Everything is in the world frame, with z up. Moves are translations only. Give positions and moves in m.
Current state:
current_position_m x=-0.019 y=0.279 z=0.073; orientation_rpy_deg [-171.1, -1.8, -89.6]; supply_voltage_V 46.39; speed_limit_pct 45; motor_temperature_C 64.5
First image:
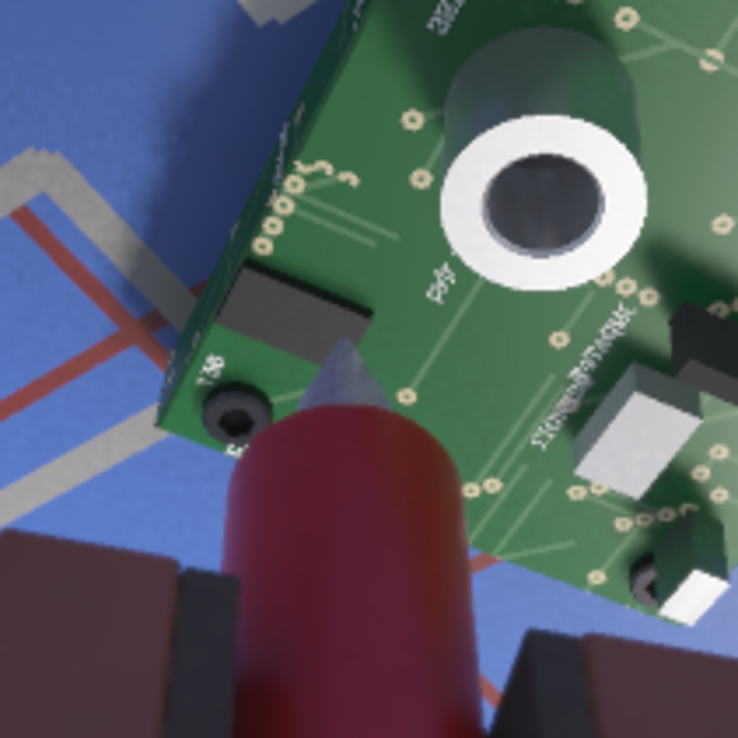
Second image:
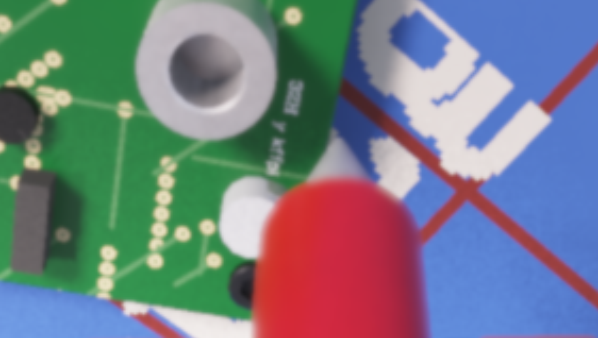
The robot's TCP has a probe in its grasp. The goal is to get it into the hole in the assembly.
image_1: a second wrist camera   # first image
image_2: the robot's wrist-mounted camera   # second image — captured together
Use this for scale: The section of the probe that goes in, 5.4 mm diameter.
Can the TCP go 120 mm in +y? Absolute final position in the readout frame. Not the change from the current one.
x=-0.019 y=0.399 z=0.073

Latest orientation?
[-171.1, -1.8, -89.6]
